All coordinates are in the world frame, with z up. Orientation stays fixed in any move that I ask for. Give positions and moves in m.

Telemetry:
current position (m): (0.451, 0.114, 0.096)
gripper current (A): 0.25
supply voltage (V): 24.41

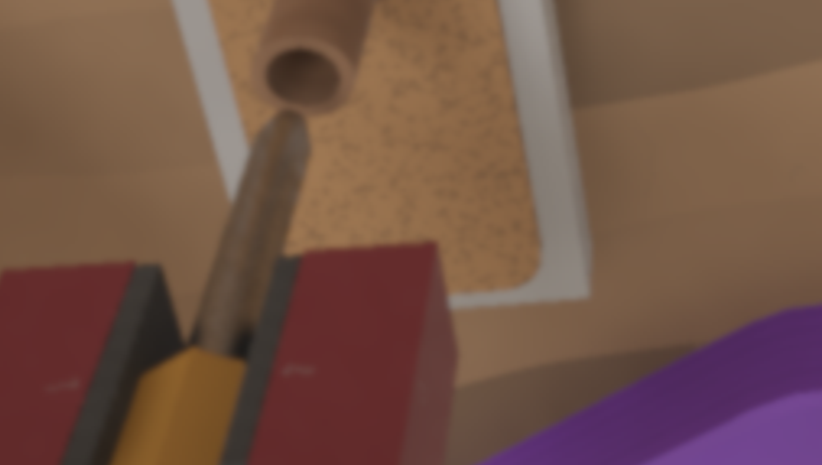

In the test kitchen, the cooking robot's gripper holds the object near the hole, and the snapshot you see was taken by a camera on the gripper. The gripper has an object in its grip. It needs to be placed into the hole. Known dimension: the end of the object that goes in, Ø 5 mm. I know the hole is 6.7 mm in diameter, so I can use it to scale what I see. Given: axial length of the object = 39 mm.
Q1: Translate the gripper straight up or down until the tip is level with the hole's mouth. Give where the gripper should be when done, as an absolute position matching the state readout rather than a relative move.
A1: (0.451, 0.114, 0.090)

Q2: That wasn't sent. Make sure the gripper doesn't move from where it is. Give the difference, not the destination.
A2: (0.000, 0.000, 0.000)
